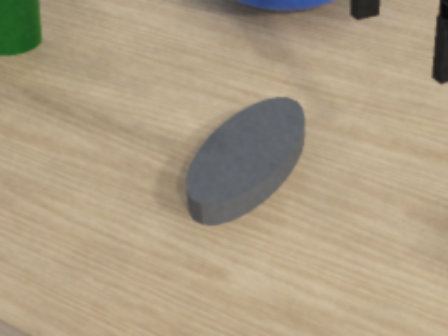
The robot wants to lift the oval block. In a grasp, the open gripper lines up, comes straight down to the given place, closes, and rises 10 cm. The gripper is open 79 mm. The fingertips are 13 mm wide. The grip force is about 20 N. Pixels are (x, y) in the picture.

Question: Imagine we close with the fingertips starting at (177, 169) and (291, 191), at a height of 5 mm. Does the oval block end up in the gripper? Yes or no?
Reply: Yes
